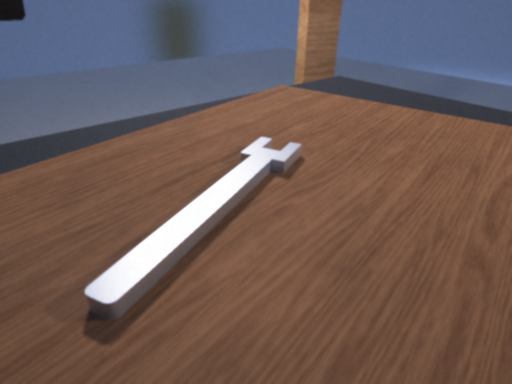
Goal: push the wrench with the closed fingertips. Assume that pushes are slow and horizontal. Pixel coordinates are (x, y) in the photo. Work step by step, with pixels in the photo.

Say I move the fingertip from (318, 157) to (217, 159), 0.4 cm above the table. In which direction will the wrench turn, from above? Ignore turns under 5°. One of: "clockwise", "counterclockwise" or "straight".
Center of mass: (228, 192)
Looking along the push, its line passes 4.4 cm right of the center of mass.
Pushing on the right turns it counterclockwise.
Answer: counterclockwise
